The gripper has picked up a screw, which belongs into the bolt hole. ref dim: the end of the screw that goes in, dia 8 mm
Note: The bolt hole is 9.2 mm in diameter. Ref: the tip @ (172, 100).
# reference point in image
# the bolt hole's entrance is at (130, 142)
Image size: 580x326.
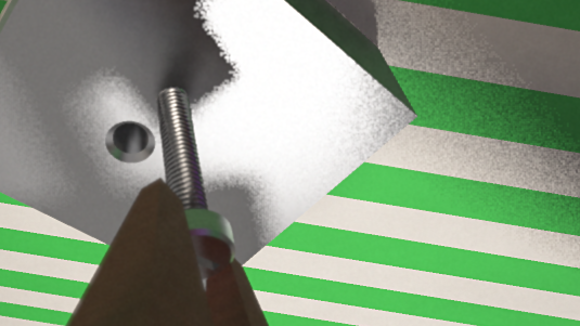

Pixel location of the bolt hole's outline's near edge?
(130, 127)

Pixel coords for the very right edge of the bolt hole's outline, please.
(148, 143)

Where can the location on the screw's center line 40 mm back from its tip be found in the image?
(190, 224)

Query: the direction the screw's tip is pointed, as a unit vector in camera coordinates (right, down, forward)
[-0.11, -0.78, 0.62]

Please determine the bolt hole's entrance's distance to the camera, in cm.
15.0 cm

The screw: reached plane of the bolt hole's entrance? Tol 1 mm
yes

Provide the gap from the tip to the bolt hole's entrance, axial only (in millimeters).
0.6 mm

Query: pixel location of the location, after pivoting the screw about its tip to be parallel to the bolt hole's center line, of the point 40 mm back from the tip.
(175, 210)

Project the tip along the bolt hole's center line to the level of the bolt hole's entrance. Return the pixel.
(172, 99)

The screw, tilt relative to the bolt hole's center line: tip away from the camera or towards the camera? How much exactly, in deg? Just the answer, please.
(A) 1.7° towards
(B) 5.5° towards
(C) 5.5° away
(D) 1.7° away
B

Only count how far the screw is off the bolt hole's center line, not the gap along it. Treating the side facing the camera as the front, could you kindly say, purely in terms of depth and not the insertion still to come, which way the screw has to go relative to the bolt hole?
Toward the back

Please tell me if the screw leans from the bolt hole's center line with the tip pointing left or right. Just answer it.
left

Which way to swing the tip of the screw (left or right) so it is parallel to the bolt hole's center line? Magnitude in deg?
right, 4.5°

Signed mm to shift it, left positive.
10.1 mm
